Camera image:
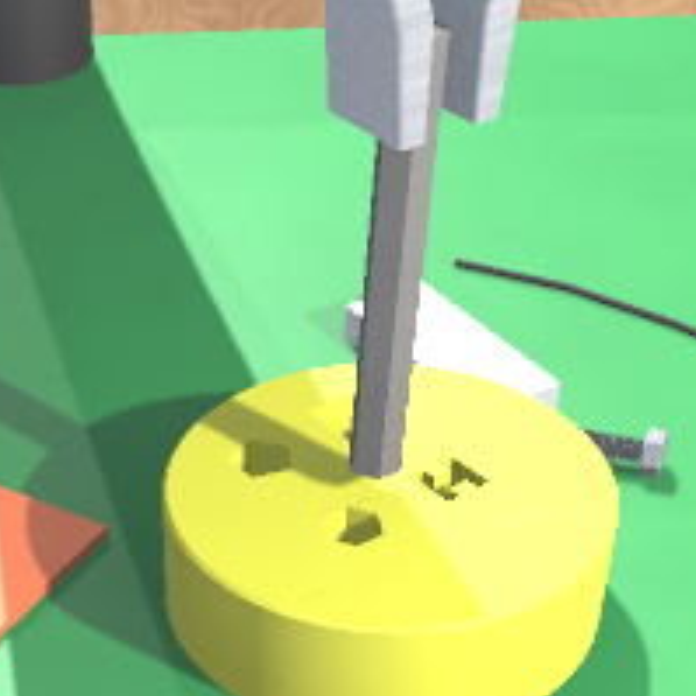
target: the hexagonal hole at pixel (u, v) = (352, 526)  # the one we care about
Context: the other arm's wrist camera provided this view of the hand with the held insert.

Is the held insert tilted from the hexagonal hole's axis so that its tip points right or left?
Left
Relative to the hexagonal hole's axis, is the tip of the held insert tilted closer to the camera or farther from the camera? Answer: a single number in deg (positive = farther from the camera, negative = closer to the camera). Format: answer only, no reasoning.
-4
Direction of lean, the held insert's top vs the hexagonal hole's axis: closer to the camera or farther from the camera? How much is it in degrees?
Farther, 4°
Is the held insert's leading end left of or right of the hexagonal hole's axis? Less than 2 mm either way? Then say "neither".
Right
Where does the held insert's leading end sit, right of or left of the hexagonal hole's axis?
Right
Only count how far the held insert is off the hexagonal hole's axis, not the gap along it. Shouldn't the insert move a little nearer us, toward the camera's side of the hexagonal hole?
Yes
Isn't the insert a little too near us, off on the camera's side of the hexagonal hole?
No
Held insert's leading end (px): (374, 465)
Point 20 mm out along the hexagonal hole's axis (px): (357, 439)
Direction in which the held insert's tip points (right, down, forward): [0.01, 0.78, 0.63]
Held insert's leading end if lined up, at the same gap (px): (353, 501)
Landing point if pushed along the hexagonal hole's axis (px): (373, 489)
